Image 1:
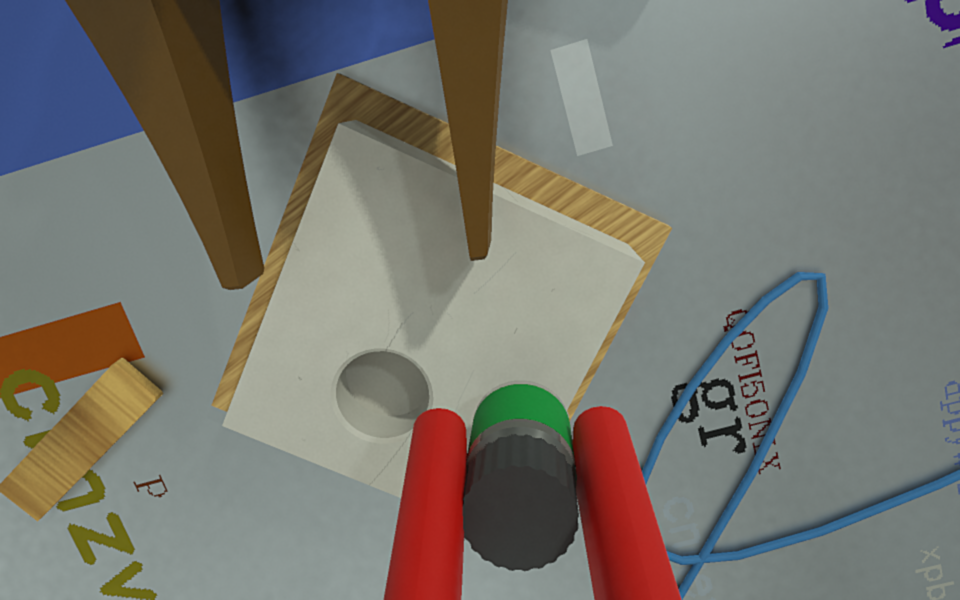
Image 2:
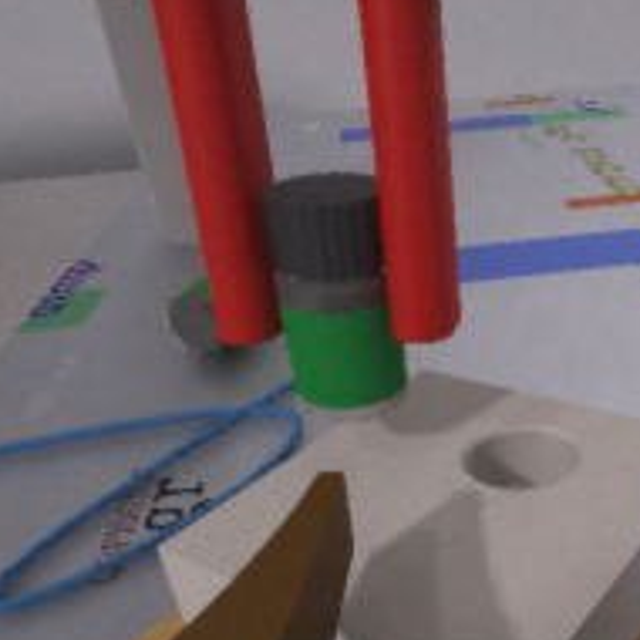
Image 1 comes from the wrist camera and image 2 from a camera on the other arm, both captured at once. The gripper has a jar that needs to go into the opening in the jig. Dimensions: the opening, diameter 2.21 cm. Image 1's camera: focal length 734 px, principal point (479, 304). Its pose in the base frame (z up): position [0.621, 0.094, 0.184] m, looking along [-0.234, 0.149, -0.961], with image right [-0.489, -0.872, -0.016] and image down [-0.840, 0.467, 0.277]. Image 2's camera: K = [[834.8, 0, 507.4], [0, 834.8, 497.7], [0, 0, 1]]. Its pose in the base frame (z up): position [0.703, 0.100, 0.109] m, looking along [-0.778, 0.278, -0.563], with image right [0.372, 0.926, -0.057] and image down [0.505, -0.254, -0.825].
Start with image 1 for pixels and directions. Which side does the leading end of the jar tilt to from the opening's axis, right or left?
right

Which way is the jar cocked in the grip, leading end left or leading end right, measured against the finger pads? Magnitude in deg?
right, 3 degrees

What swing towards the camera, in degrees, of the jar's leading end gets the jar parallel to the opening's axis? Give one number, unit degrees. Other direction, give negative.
1

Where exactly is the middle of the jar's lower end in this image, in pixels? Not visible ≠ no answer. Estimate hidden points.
(521, 421)

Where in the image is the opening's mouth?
(381, 397)

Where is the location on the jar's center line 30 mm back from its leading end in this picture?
(519, 490)

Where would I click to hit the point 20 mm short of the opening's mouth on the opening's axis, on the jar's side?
(368, 435)

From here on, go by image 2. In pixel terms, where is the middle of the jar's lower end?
(354, 400)

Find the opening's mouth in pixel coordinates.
(522, 454)

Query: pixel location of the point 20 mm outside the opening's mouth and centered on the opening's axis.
(517, 359)

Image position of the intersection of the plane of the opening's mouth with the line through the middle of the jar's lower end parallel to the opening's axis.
(362, 449)

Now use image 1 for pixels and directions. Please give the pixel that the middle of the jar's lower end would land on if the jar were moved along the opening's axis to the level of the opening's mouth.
(519, 401)

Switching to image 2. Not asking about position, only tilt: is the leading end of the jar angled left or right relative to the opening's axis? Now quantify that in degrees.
left, 2 degrees

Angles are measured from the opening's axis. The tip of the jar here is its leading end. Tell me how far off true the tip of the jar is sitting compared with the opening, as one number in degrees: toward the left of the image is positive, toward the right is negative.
2°
